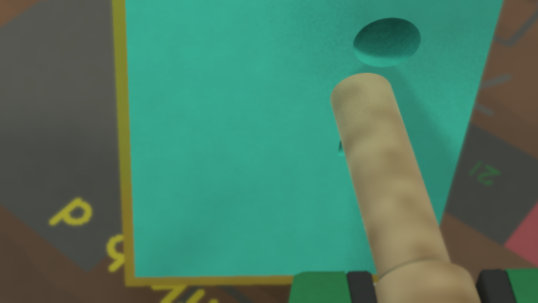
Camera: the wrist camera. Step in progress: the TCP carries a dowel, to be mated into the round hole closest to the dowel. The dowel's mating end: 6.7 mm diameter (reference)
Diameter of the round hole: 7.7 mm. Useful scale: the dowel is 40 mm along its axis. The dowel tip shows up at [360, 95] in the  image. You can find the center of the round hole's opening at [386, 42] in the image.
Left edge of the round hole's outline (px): [353, 50]
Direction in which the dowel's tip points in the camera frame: [-0.05, -0.65, 0.76]
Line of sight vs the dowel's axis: 47 deg
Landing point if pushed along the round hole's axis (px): [349, 44]
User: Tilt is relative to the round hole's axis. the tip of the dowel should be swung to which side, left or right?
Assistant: right
